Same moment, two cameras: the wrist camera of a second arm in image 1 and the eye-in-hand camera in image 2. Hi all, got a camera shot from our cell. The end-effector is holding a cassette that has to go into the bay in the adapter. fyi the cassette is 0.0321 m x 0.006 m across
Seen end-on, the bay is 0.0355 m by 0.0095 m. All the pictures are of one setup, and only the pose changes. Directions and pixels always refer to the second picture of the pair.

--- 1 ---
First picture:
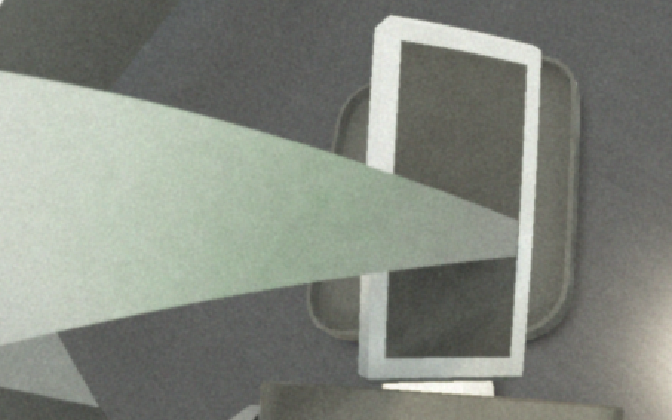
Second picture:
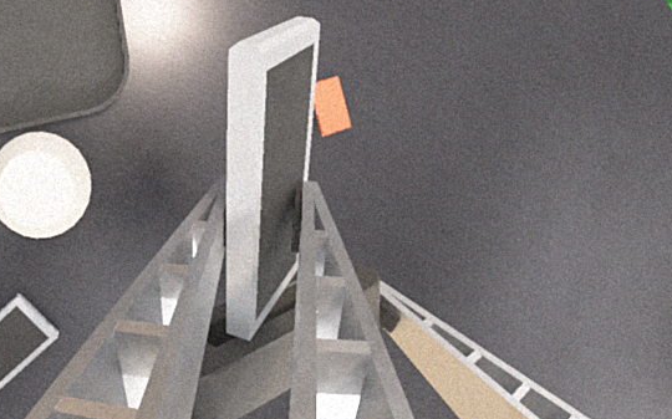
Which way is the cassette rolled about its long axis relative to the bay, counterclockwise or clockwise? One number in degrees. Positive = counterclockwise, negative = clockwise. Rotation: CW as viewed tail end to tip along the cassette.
27
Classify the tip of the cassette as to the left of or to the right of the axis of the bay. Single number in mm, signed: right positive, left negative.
1.0
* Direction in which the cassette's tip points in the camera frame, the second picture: [-0.04, 0.87, 0.49]

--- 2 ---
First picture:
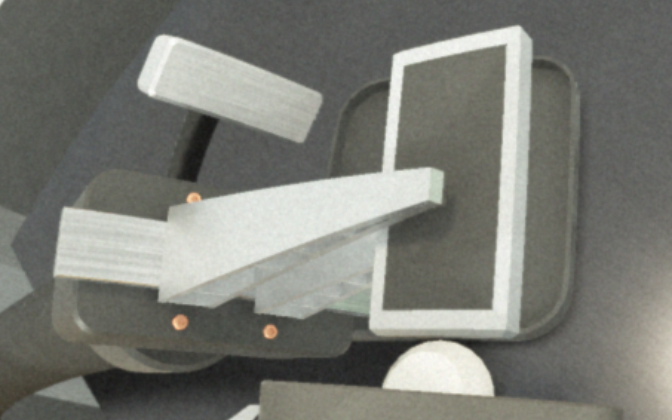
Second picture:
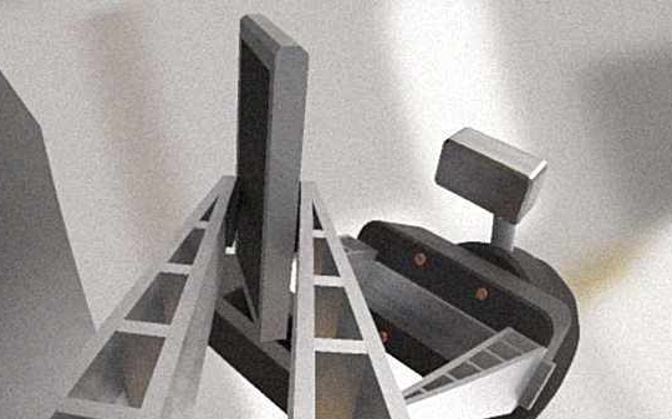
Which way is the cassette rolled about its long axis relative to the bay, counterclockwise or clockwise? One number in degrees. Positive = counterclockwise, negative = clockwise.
-28
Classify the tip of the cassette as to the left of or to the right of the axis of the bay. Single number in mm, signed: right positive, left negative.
-4.9
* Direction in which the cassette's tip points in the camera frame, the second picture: [-0.04, 0.87, 0.49]

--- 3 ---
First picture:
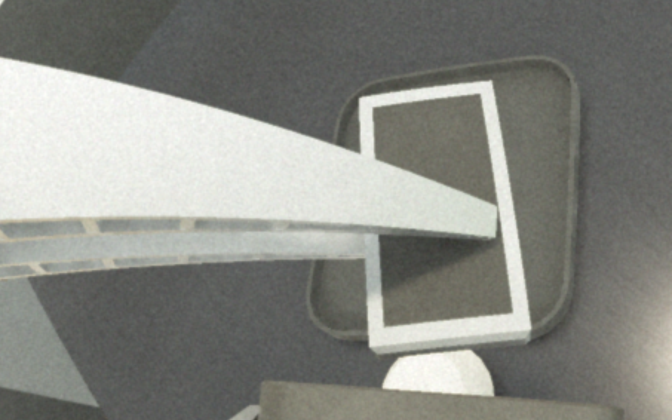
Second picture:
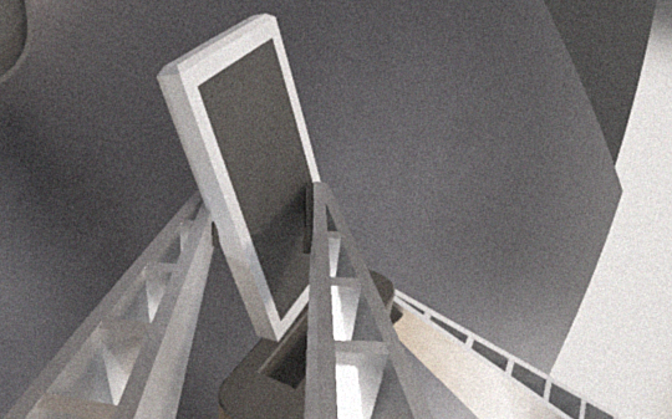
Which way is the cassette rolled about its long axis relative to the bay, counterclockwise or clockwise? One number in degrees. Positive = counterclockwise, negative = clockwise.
-3
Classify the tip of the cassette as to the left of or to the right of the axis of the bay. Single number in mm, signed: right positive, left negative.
-3.4
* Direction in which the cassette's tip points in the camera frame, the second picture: [0.27, 0.84, 0.47]

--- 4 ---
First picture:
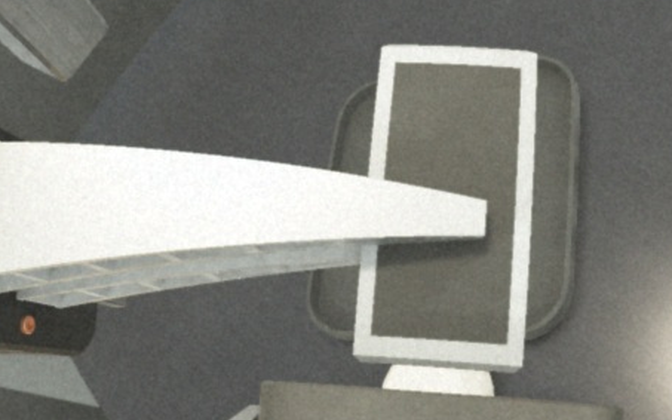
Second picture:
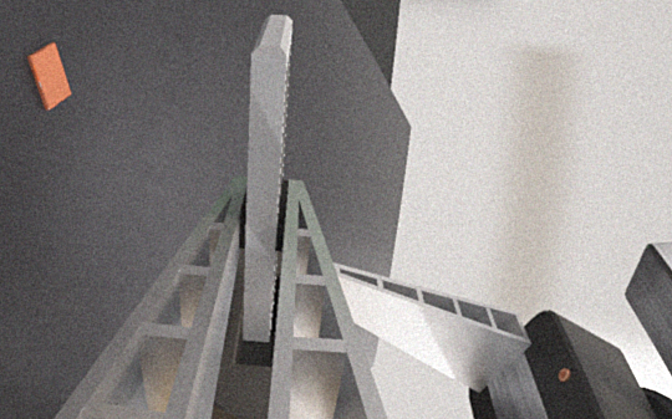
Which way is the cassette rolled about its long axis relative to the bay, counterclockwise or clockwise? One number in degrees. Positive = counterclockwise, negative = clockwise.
0
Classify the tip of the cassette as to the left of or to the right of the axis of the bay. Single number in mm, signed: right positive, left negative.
0.0
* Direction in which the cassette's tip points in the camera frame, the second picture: [-0.04, 0.87, 0.49]
